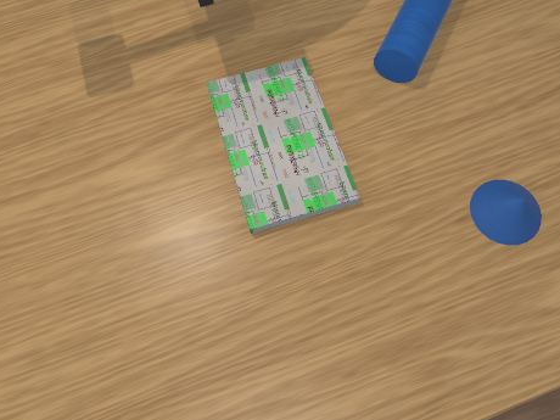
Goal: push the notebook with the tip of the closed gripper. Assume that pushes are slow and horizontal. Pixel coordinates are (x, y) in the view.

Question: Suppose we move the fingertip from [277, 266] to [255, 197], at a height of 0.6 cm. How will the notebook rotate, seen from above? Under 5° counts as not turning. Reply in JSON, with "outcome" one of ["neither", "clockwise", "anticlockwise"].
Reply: {"outcome": "clockwise"}
